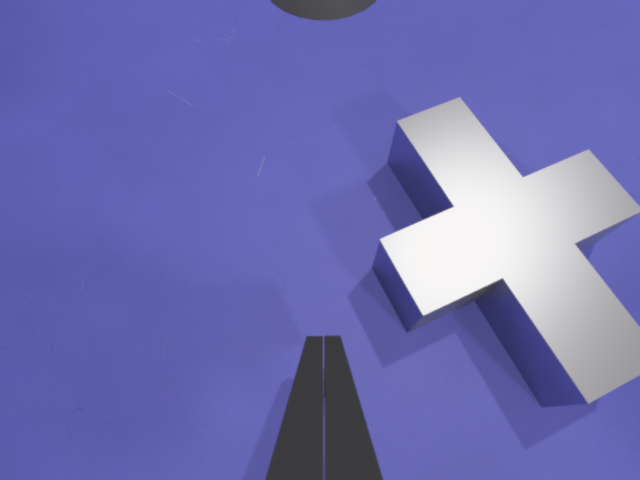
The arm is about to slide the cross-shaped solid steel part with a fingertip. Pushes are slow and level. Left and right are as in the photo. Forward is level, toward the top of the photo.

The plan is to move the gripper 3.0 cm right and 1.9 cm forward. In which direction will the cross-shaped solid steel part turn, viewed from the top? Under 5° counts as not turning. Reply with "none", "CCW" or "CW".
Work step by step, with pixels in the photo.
The push goes from (323, 353) to (444, 274).
In the photo, it goes mostly right.
The center of mass is at (497, 241). Projected to the push's height, it's at (502, 236).
The push's line passes through the center of mass.
Pushing right, through the center of mass, slides it with almost no turn.
Answer: none

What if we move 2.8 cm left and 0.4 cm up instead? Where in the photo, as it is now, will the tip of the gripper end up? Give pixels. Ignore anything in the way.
(197, 350)

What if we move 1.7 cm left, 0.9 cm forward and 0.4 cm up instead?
(248, 311)

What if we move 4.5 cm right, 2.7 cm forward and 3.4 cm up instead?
(569, 171)
